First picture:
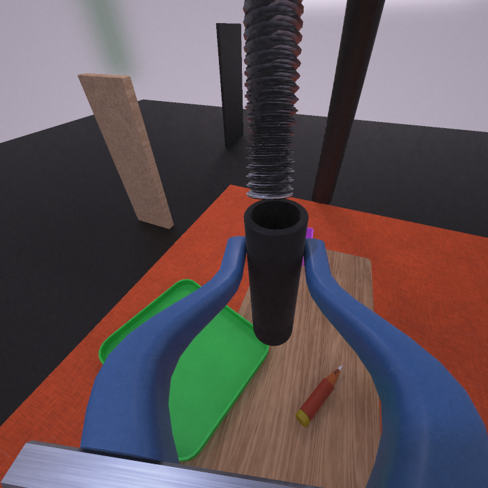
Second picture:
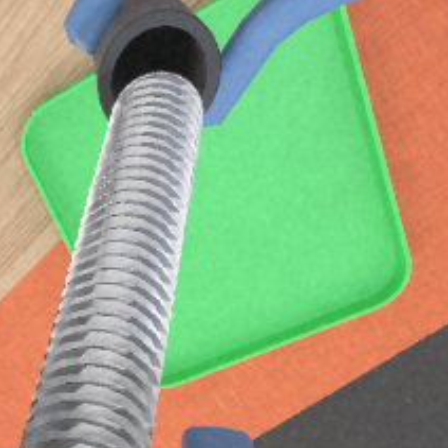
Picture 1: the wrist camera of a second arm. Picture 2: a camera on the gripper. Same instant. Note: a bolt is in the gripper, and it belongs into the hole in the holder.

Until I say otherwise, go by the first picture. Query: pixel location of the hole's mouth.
[275, 214]
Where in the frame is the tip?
[269, 195]
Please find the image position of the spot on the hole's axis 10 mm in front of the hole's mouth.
[276, 187]
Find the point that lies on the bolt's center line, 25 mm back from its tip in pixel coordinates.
[271, 112]
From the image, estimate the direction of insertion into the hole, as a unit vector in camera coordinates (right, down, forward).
[0.06, 0.75, 0.66]
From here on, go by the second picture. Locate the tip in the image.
[157, 113]
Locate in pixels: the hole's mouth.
[158, 79]
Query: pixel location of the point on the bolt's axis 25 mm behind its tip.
[138, 200]
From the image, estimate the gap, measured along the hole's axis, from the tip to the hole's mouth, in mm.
4.7
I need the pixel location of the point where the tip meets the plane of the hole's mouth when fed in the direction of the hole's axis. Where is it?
[155, 107]
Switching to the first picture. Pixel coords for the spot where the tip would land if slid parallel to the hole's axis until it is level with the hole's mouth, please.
[269, 207]
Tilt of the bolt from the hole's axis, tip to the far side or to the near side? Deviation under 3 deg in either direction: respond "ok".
near side
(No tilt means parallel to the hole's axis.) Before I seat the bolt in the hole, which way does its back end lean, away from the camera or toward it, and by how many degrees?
Away from the camera, by 20.3 degrees.
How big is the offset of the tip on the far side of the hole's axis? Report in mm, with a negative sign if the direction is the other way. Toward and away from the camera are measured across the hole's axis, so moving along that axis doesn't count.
+4.0
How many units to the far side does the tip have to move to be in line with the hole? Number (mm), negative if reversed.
-4.0
